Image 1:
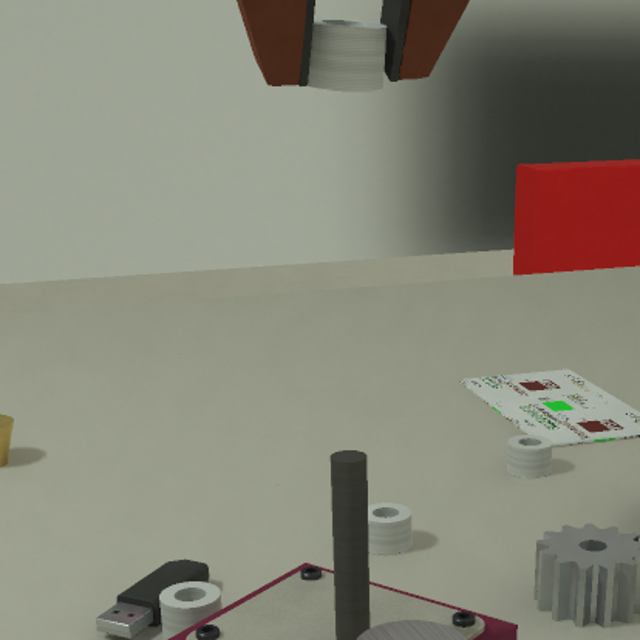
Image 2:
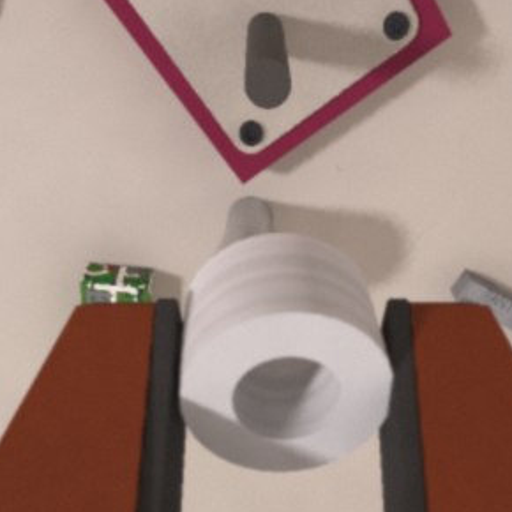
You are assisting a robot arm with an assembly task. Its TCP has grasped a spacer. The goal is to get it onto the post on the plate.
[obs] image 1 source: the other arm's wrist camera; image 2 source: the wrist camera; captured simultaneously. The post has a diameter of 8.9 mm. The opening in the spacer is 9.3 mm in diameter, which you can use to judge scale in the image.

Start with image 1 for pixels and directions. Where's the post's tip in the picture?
x=348, y=456

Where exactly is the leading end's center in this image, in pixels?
x=341, y=85

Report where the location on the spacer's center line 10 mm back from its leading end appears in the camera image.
x=343, y=34

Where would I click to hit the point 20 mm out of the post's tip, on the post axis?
x=346, y=376

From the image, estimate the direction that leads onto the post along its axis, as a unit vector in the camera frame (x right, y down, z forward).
[0.00, 0.91, 0.41]

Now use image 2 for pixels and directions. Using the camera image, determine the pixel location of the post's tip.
x=267, y=84

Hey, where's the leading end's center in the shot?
x=278, y=314

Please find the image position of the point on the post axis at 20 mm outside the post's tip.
x=269, y=114

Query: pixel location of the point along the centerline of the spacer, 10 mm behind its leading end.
x=285, y=382

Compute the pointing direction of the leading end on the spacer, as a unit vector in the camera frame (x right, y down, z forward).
[-0.07, -0.68, 0.73]

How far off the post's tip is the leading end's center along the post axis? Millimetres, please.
84 mm

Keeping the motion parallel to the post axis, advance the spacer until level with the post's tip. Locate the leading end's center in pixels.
x=267, y=92

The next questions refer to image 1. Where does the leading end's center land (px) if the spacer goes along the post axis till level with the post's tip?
x=350, y=458

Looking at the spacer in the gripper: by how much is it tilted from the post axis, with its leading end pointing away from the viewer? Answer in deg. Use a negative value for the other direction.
5

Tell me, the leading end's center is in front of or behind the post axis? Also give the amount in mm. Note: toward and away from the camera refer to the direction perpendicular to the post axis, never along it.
1 mm in front

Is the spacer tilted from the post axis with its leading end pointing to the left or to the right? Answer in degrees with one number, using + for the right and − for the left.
-4

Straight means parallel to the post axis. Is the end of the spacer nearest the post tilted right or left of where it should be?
left

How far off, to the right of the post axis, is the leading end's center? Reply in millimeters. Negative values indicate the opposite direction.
0

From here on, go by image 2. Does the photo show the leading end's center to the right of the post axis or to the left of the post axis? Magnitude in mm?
0 mm

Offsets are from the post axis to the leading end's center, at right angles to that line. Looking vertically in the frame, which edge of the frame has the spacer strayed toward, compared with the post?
The bottom edge

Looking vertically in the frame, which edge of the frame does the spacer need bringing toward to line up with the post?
The top edge
